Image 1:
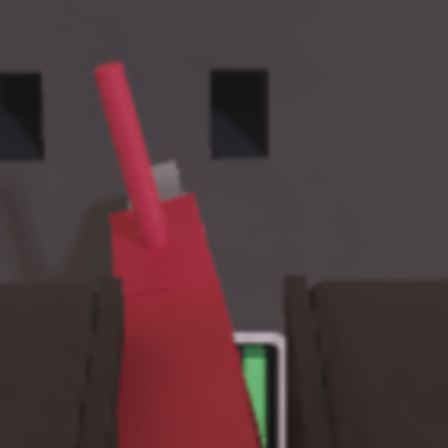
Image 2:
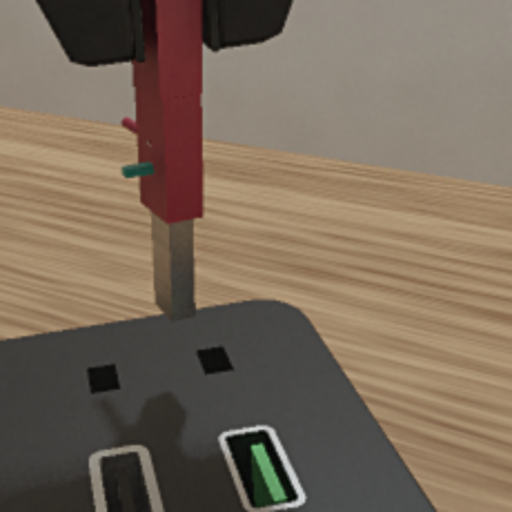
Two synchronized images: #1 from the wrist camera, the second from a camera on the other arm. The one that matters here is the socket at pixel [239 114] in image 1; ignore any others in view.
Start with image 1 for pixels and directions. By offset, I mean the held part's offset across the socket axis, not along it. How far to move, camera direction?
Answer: 3 mm toward the camera.

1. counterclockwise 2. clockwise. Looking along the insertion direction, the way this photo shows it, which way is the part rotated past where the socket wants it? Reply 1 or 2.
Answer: 1

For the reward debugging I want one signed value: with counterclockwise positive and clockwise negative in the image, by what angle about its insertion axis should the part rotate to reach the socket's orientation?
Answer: -14°

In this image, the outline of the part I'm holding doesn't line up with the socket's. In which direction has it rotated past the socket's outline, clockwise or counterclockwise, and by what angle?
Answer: Counterclockwise, 14°.

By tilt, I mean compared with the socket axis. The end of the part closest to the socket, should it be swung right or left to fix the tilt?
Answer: It should be swung right.

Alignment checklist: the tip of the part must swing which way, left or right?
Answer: right

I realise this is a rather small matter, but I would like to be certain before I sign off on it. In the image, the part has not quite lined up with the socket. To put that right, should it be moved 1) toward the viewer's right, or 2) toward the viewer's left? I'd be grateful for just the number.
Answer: 1

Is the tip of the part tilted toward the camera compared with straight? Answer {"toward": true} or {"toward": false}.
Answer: {"toward": false}

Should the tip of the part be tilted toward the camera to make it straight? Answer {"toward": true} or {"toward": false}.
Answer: {"toward": true}
